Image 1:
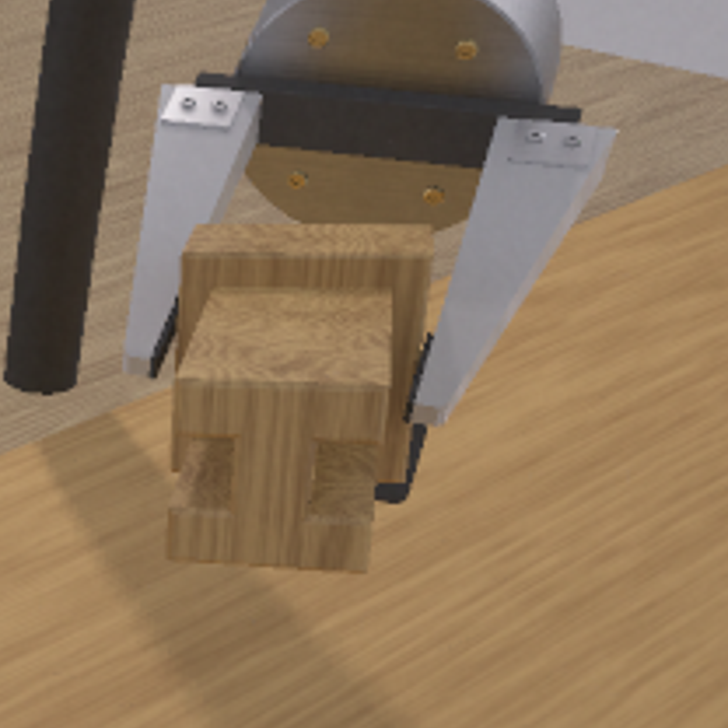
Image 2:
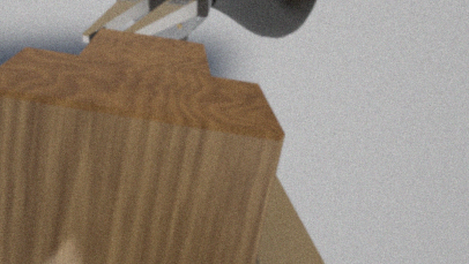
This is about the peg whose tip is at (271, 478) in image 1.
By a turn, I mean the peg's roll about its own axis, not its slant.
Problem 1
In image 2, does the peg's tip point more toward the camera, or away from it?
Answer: Away
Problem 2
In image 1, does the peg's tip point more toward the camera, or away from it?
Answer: Toward
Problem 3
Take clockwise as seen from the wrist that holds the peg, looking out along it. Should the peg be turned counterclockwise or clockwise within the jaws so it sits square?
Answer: Counterclockwise
